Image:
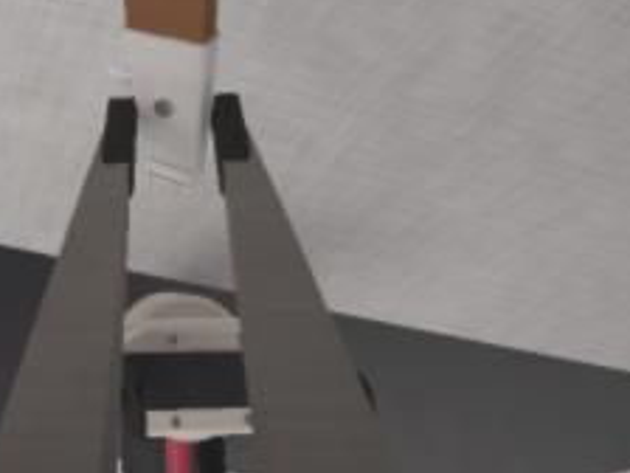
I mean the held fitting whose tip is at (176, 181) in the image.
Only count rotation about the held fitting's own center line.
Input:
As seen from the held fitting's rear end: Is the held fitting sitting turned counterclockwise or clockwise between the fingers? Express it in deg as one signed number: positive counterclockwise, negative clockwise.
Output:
-30
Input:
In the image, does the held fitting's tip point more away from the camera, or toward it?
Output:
away
